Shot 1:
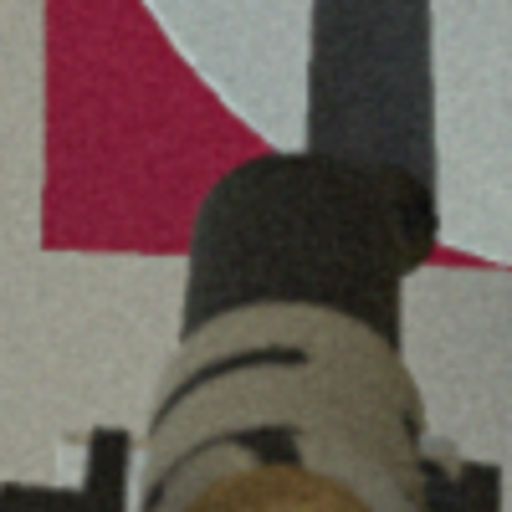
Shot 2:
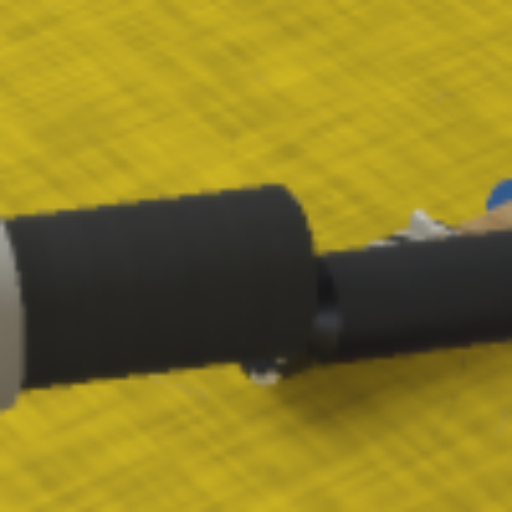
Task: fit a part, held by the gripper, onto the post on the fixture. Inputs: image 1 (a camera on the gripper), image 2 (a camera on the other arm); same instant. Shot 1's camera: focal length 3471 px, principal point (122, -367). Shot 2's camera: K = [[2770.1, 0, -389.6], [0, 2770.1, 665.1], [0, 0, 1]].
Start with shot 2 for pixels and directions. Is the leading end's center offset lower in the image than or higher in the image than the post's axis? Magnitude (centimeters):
0.32 cm higher
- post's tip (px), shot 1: (370, 237)
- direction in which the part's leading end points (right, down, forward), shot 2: [0.99, -0.14, 0.10]
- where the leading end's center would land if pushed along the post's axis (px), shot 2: (304, 267)
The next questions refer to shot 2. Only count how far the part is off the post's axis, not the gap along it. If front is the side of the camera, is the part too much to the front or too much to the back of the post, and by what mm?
Too much to the front, 3.0 mm.
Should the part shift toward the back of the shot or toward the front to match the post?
Toward the back
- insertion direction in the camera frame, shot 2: [0.99, -0.14, 0.10]
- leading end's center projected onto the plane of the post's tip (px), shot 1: (296, 233)
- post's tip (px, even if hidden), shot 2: (294, 313)
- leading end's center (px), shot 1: (295, 243)
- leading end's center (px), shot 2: (287, 269)
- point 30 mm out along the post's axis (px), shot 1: (368, 505)
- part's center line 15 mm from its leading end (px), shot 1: (289, 368)
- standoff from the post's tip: 0.13 cm
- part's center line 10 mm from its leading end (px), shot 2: (152, 287)
